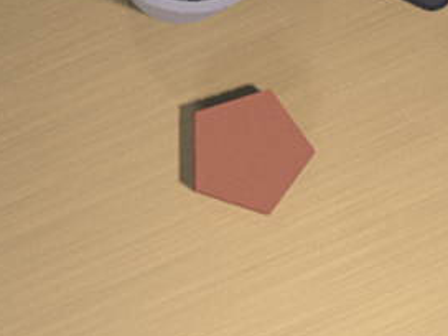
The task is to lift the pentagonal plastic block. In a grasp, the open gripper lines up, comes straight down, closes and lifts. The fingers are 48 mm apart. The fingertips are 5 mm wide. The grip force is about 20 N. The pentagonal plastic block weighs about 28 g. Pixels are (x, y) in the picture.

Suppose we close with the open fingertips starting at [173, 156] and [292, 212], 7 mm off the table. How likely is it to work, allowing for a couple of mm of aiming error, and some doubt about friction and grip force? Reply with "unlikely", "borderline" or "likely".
likely
